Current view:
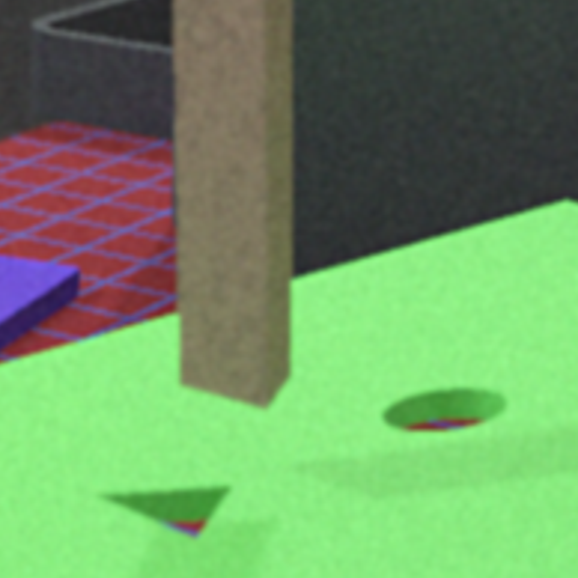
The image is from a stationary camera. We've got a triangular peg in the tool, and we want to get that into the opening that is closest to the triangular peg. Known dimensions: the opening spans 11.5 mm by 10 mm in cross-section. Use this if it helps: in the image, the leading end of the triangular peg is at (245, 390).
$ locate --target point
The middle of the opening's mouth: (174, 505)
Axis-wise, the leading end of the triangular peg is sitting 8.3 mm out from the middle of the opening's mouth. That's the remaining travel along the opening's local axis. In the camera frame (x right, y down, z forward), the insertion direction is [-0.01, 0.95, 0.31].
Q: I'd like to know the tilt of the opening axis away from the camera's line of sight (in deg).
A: 67 degrees
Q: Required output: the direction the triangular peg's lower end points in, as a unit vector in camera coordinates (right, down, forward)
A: [0.02, 0.97, 0.26]
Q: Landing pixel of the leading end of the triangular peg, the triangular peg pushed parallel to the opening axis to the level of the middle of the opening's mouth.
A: (242, 486)
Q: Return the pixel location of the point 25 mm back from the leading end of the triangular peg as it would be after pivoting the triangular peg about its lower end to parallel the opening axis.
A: (257, 82)
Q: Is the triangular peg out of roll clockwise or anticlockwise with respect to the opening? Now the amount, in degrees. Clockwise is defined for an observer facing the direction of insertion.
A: Anticlockwise, 1 degree
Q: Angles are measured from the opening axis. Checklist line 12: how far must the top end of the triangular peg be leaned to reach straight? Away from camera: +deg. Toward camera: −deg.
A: -3°
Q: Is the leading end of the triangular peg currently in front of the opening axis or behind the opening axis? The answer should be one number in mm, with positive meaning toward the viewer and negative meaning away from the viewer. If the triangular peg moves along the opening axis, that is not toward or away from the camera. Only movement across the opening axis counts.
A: -4
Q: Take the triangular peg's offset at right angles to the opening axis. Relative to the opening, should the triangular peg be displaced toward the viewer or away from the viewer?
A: Toward the viewer
